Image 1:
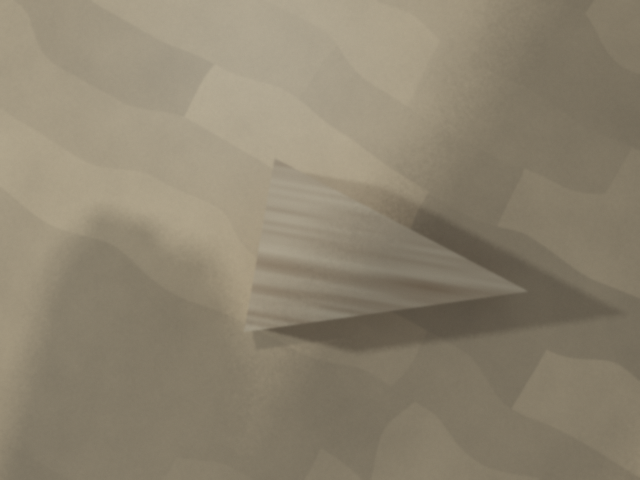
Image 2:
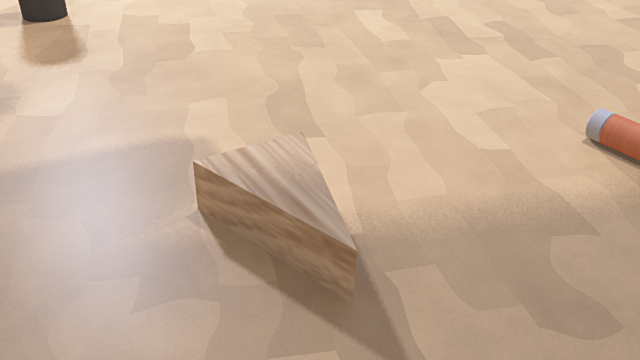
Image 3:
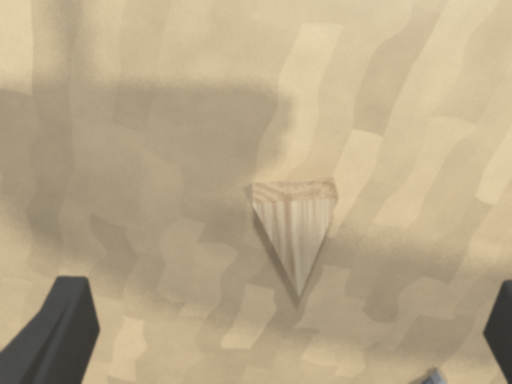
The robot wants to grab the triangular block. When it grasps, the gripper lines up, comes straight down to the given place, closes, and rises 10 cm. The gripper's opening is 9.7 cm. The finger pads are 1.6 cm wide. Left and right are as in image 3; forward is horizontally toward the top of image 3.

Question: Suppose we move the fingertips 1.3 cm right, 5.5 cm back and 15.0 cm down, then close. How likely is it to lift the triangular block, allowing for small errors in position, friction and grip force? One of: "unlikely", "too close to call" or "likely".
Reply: too close to call

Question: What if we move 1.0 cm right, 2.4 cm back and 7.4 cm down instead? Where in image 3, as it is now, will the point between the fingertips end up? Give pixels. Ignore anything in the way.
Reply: (304, 212)

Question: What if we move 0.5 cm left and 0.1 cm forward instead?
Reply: (274, 303)

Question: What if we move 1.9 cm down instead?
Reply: (290, 255)

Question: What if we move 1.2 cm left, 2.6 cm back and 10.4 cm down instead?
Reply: (249, 178)

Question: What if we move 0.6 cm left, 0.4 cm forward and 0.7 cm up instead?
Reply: (269, 317)

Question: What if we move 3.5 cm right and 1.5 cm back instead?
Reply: (424, 347)
